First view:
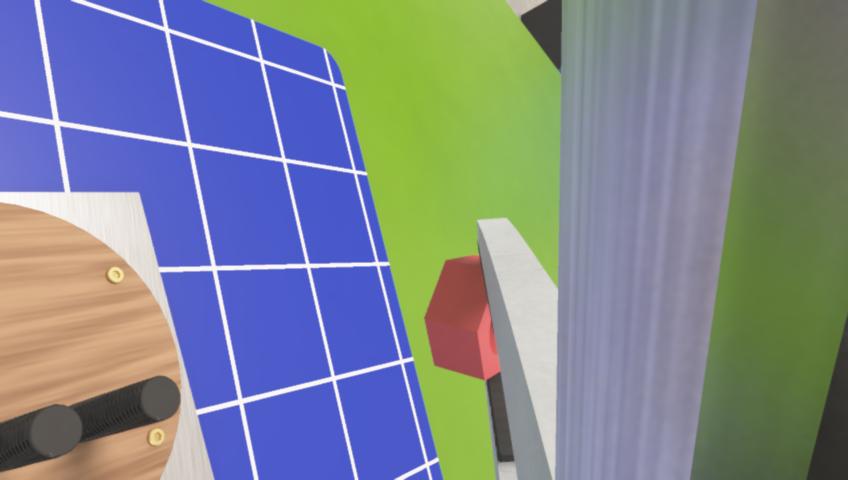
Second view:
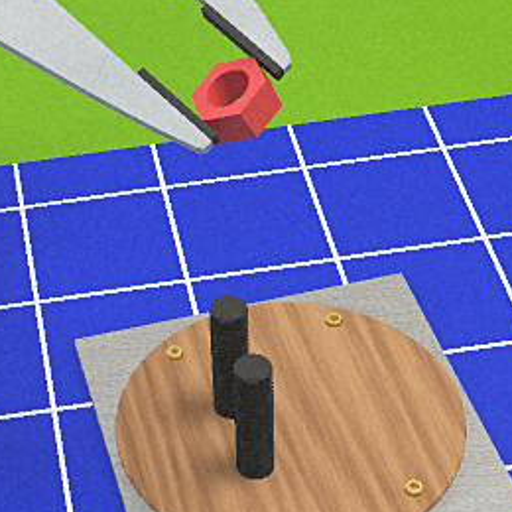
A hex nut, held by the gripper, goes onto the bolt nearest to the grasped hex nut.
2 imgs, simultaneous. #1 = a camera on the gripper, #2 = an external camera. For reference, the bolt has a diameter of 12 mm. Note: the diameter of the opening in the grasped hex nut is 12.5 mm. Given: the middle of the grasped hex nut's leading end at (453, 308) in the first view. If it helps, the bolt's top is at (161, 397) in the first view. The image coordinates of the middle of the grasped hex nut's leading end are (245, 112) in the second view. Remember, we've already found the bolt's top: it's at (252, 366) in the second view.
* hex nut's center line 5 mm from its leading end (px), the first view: (477, 314)
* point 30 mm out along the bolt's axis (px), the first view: (235, 375)
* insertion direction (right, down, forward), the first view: [-0.79, 0.30, 0.53]
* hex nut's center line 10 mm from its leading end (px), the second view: (228, 88)
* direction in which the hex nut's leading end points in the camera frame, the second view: [0.50, 0.57, 0.65]
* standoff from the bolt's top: 92.7 mm
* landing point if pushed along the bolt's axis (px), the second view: (252, 366)
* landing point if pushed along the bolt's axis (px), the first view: (161, 397)

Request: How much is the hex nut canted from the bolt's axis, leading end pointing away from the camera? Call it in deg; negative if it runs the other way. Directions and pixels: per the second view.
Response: 9

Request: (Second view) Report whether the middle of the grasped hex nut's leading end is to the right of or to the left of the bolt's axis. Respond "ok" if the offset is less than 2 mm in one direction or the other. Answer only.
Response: ok

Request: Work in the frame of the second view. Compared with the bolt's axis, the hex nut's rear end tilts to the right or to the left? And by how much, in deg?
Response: 26 deg left

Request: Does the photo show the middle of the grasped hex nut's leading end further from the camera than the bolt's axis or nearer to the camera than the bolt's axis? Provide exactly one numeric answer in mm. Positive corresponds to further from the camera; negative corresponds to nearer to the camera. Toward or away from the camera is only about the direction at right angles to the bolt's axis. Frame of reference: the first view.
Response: 0.0
